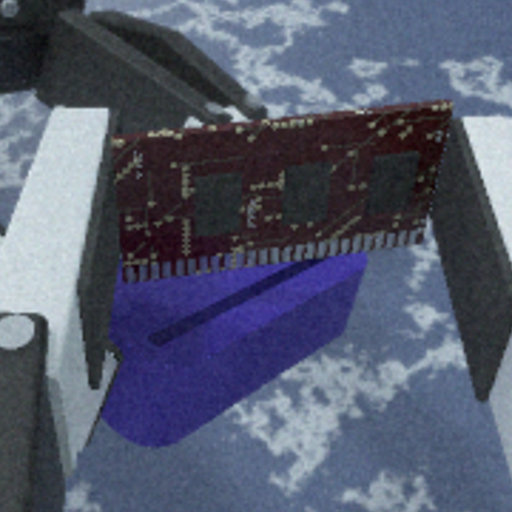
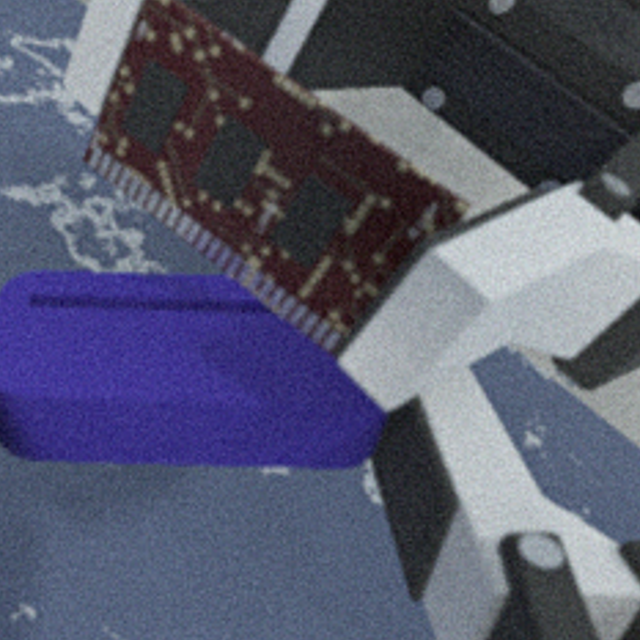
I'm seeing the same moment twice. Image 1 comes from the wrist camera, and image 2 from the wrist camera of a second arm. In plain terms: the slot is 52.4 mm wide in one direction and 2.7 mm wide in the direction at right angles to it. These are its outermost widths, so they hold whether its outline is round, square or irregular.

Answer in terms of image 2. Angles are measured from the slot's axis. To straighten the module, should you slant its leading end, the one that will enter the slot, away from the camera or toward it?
away
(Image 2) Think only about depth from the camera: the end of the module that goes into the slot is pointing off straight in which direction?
Toward the camera
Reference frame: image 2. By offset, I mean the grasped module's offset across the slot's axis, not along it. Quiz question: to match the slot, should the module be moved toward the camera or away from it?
Toward it
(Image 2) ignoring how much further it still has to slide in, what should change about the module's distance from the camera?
make it closer
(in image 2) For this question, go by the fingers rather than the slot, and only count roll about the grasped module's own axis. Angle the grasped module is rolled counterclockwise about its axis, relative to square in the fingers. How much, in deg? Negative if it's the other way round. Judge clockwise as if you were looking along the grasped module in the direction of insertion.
+12.1
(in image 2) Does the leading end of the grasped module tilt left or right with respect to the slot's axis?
left
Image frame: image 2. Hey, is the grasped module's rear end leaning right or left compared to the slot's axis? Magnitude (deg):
right, 18.6 degrees
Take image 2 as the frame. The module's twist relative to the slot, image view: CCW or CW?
CW
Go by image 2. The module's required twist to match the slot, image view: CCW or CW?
CCW
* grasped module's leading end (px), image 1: (275, 260)
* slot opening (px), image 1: (256, 288)
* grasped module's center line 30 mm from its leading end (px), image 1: (286, 119)
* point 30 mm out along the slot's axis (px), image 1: (300, 135)
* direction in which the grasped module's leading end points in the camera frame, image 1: [0.00, 0.79, 0.61]
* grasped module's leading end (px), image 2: (208, 256)
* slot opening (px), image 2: (195, 305)
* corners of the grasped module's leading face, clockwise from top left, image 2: (84, 163), (90, 160), (342, 357), (338, 362)
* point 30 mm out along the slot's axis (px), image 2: (213, 144)
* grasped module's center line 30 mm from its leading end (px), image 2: (302, 90)
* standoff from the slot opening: 7.9 mm
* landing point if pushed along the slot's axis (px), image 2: (203, 293)
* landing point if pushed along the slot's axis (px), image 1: (264, 299)
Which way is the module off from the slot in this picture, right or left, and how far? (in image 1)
Right, 1.7 mm
